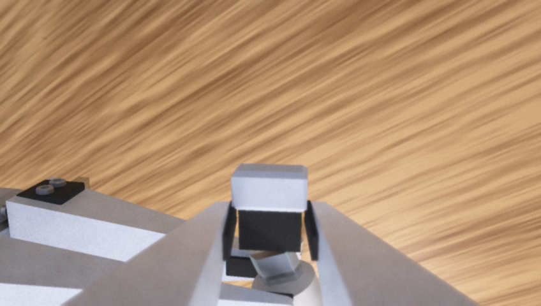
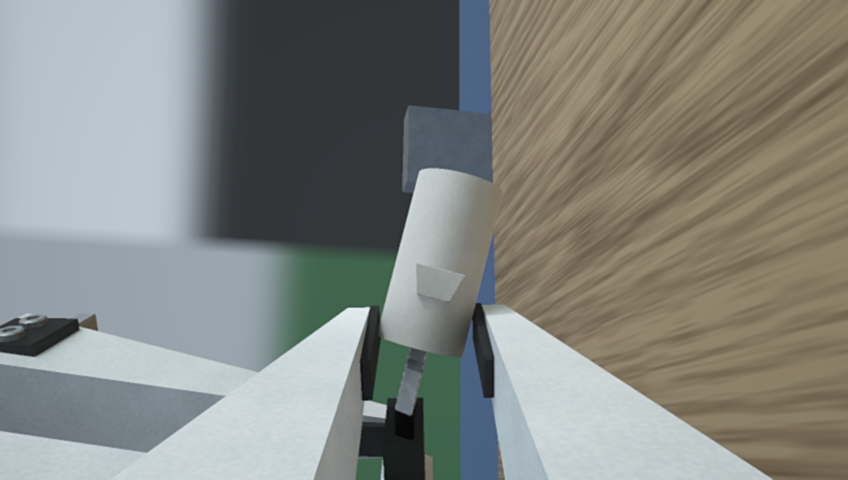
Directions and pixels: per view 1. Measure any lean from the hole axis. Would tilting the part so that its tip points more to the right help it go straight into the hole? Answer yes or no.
yes
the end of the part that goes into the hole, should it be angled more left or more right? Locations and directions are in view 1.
right
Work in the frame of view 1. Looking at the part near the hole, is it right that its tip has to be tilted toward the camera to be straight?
No
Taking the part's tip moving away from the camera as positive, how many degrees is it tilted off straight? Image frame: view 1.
-15°
